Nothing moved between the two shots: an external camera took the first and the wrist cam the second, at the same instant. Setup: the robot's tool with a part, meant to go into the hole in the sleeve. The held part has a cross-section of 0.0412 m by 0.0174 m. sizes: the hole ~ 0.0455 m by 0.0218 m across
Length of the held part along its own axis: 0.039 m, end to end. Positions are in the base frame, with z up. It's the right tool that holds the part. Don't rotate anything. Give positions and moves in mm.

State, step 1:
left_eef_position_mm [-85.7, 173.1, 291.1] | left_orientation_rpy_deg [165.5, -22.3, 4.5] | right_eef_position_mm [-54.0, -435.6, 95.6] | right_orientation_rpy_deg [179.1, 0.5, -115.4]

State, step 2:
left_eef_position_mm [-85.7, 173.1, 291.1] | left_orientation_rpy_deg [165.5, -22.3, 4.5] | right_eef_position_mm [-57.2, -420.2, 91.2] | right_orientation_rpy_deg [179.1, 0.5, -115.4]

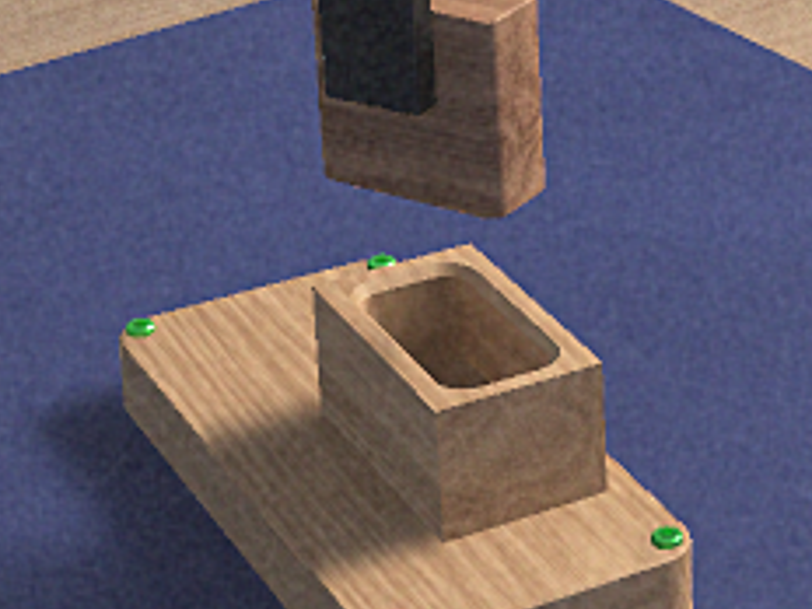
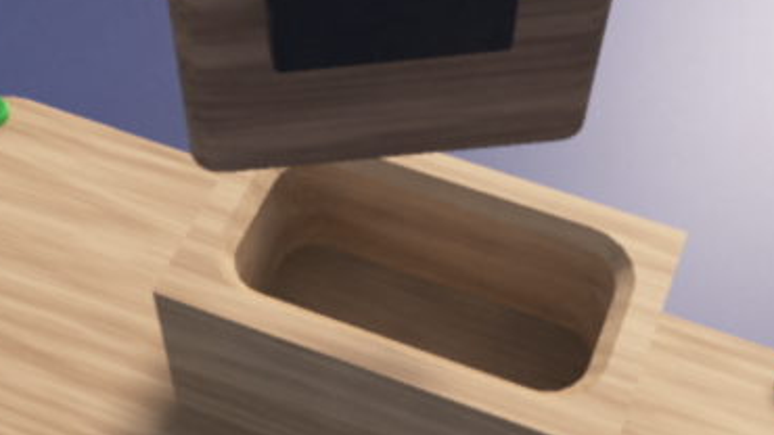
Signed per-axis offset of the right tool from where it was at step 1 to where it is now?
[-3.2, 15.4, -4.4]

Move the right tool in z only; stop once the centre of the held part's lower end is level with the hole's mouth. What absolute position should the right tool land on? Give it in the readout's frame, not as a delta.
[-57.2, -420.2, 64.4]
